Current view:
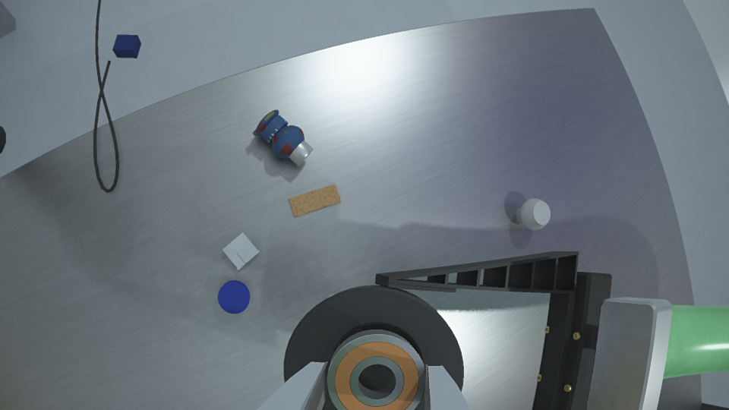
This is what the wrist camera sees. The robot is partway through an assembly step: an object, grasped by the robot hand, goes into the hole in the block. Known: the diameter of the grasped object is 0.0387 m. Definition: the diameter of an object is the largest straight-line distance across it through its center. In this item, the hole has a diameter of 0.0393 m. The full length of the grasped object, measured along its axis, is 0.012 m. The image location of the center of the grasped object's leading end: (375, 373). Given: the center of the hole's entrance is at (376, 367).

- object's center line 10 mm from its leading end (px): (376, 380)
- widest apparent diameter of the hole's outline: 88 px
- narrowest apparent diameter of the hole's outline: 82 px
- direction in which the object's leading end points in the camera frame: [-0.04, 0.18, 0.98]
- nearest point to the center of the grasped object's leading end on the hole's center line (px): (375, 373)
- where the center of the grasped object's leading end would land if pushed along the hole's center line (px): (376, 367)
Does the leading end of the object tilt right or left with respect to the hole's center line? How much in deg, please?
left, 6°
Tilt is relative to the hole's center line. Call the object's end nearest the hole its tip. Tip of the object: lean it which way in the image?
Right
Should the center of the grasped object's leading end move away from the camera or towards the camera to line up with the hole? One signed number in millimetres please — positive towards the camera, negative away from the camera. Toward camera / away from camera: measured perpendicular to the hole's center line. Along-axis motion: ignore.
0.0
